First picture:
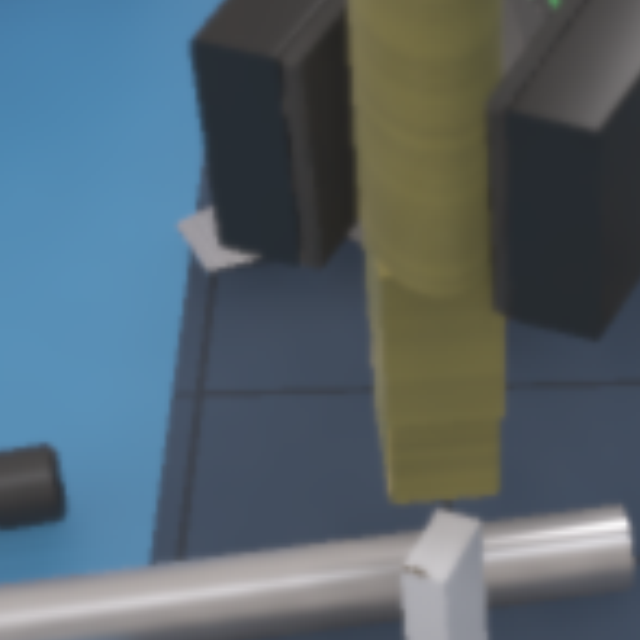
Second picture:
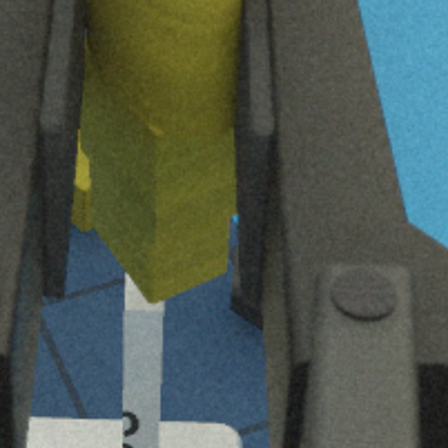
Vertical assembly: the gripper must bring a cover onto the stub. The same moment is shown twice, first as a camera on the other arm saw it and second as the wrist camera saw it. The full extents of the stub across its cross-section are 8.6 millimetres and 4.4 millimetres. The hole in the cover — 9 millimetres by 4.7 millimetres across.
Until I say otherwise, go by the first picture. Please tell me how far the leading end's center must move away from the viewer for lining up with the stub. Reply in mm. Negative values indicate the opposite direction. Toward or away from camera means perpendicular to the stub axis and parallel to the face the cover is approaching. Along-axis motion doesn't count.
-3
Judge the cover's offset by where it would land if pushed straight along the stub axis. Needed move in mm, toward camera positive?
3 mm
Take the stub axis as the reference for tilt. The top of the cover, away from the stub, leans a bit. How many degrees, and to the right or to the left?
2° to the right
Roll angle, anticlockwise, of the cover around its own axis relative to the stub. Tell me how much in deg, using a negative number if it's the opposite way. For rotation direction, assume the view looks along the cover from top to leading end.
31
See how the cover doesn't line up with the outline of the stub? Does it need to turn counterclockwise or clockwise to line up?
clockwise
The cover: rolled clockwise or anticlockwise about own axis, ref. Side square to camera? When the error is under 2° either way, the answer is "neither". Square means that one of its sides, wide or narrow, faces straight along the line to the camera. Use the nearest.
Anticlockwise
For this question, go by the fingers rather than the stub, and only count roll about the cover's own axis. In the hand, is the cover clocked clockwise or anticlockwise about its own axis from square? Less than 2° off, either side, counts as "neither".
Anticlockwise
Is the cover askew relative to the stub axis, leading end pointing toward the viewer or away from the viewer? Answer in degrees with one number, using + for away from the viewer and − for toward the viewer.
-2
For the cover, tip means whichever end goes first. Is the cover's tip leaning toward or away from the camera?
It's leaning toward the camera.
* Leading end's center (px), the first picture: [436, 450]
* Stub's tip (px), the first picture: [441, 545]
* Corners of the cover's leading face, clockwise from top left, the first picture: [374, 405], [480, 396], [501, 497], [390, 507]
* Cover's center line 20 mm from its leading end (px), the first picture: [431, 269]
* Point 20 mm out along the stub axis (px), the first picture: [430, 379]
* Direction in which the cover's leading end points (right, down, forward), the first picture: [-0.02, 0.70, 0.71]
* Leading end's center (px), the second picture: [158, 246]
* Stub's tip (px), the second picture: [144, 281]
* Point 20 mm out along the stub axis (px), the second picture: [147, 149]
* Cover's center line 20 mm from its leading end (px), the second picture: [159, 111]
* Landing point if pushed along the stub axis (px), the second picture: [156, 302]
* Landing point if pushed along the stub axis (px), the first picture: [441, 519]
